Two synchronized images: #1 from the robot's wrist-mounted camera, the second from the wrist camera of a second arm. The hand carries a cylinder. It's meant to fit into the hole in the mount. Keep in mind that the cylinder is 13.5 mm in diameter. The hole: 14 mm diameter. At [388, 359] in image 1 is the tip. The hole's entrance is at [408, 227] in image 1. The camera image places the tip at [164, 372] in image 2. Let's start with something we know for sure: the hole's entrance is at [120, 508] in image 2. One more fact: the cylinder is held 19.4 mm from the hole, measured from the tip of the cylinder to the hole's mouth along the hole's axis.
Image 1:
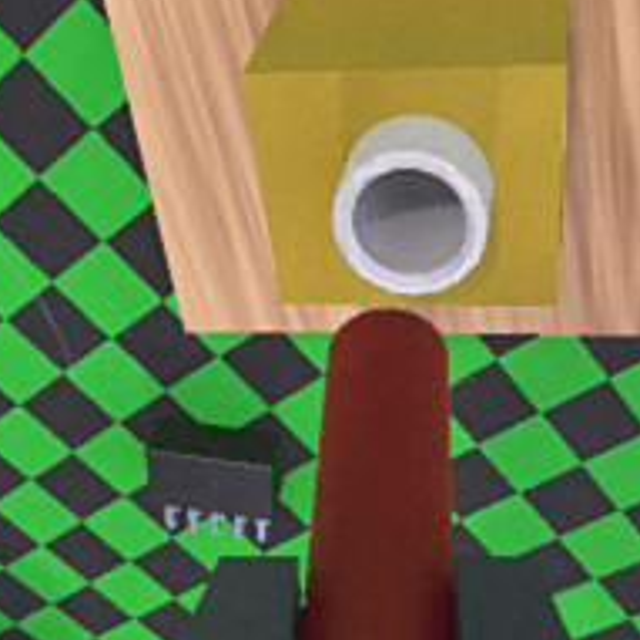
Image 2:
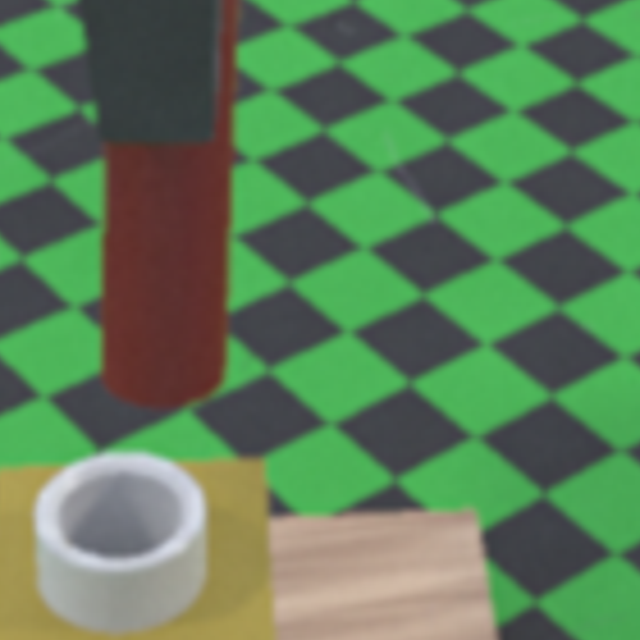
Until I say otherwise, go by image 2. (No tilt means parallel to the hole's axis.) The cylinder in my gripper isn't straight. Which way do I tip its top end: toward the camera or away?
Toward the camera.
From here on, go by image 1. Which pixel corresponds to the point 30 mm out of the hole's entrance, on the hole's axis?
[372, 381]
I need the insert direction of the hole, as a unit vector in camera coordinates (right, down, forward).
[0.14, -0.72, 0.68]
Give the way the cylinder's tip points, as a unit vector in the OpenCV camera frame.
[0.03, -0.74, 0.67]
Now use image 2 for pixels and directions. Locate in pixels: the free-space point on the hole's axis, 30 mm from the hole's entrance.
[114, 293]
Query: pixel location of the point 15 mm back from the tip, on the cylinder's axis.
[166, 251]
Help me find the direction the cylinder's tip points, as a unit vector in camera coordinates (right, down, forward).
[-0.06, 0.91, 0.42]
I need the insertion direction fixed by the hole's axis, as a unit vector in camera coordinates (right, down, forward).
[-0.04, 0.86, 0.51]
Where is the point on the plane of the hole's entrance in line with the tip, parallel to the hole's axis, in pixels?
[166, 508]
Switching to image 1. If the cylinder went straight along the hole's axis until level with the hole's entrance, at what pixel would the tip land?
[409, 265]
